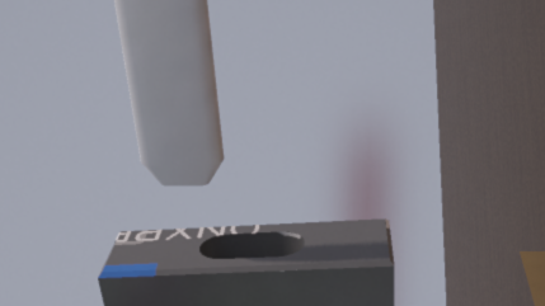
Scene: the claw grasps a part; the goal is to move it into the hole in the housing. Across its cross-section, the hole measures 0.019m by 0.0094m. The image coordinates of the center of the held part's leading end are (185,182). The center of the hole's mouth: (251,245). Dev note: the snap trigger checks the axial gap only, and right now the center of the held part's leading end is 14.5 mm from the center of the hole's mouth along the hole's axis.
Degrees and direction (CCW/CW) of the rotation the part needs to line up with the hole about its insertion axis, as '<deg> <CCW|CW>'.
6 CCW
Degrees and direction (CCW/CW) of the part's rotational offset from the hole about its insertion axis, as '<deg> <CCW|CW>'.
6 CW
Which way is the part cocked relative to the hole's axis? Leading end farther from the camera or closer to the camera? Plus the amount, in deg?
1° closer
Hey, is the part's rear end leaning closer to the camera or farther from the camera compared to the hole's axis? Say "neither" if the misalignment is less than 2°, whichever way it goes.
neither
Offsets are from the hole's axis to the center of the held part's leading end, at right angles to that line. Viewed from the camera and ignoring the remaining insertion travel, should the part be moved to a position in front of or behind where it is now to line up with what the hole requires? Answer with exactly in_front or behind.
behind
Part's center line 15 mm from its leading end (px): (173,93)
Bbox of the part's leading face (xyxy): [161, 179, 209, 185]
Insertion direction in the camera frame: [0.10, 0.84, 0.54]
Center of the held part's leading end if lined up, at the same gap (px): (243,169)
